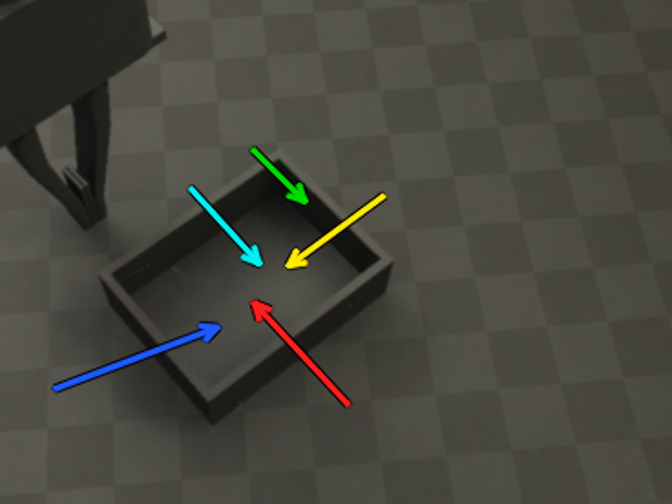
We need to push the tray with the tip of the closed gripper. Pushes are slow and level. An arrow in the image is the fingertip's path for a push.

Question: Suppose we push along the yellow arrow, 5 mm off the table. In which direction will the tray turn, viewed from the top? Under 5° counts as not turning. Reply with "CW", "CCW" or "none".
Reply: none
